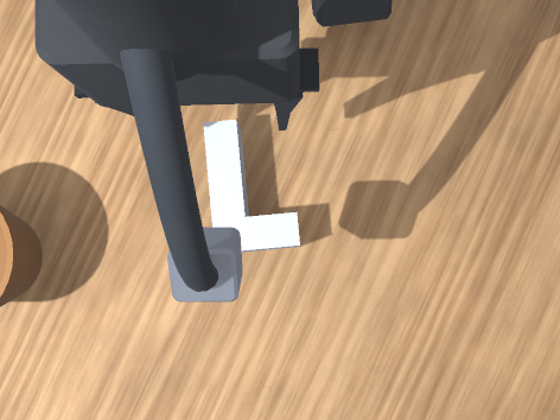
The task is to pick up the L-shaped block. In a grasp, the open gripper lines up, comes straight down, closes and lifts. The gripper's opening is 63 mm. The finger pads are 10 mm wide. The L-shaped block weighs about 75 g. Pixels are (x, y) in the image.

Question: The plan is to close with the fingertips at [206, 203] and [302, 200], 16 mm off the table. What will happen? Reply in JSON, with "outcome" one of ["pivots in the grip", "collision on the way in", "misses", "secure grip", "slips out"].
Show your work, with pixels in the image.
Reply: Way in: clear.
The fingers overlap it by 19 mm from their tips.
Width at the pads: 20 mm
Once gripped, the pads press on it head-on.
Weight: about 75 g
Center of mass: [241, 201], 7 mm horizontally from the middle of where it's gripped
The pads can hold that.
Answer: {"outcome": "secure grip"}
